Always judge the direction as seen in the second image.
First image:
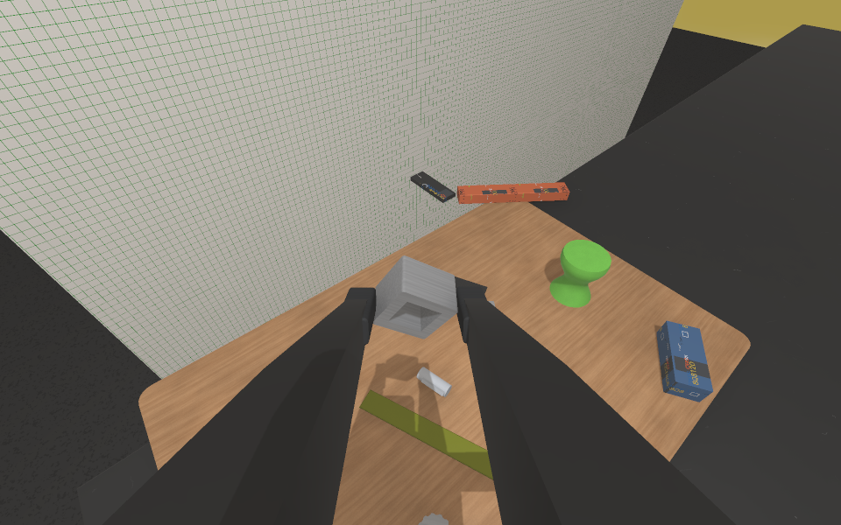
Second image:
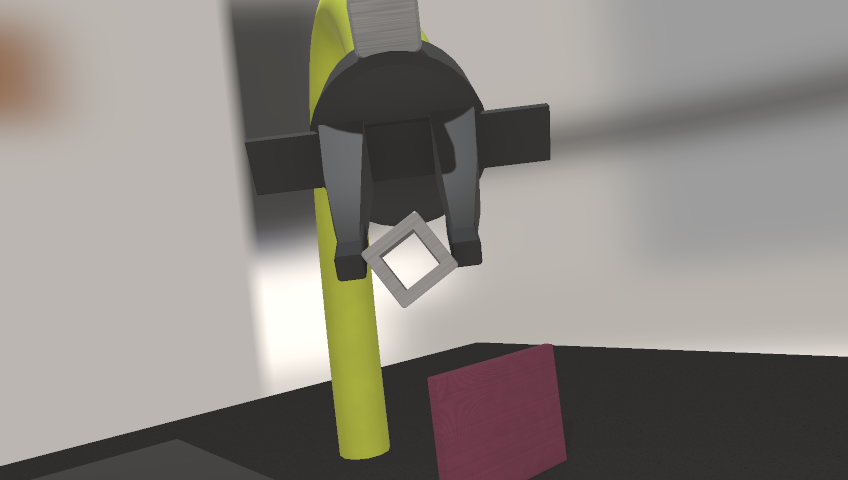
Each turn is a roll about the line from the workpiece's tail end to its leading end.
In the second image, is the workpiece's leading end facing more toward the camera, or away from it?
toward

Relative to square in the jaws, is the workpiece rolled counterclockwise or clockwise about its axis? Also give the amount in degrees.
31.5° counterclockwise
